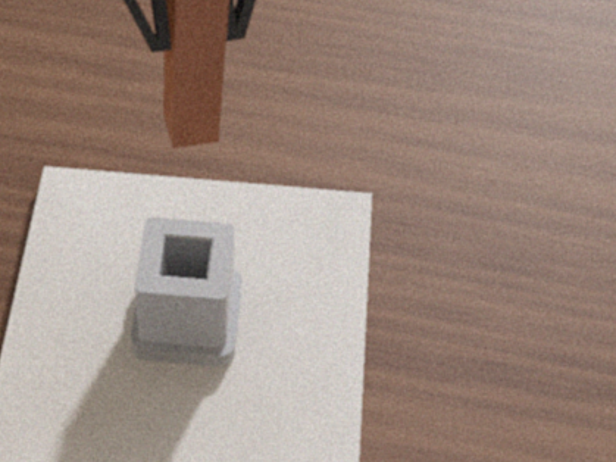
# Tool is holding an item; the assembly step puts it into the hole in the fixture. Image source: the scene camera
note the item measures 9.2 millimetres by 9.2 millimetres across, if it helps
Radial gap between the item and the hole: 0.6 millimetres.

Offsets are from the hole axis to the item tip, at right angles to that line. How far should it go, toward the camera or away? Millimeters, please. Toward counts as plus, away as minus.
+4.4 mm
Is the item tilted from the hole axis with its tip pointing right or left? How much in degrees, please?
left, 2.7 degrees
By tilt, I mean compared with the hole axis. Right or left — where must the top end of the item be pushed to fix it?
It must be pushed to the left.
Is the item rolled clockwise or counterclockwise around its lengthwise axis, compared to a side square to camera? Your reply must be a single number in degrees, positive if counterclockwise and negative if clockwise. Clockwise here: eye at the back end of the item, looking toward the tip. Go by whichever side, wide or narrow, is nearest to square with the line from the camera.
13.2
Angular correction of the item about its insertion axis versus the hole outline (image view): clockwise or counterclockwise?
clockwise
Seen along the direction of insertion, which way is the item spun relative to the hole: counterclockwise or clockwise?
It's spun counterclockwise.
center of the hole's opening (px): [185, 256]
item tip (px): [190, 127]
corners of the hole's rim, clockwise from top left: [164, 235], [211, 239], [206, 278], [158, 274]
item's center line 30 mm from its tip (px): [195, 16]
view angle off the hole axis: 34.6 degrees
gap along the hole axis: 37.9 mm
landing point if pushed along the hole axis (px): [193, 240]
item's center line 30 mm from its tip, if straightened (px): [187, 15]
